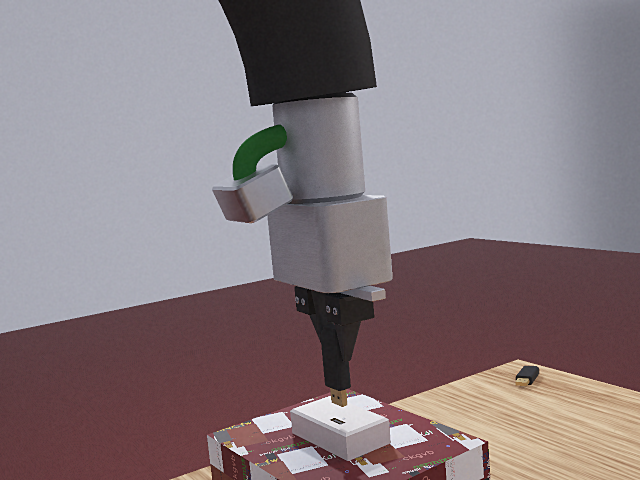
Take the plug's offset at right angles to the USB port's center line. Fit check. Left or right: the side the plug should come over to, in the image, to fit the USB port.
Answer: Left
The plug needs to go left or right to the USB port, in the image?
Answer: Left
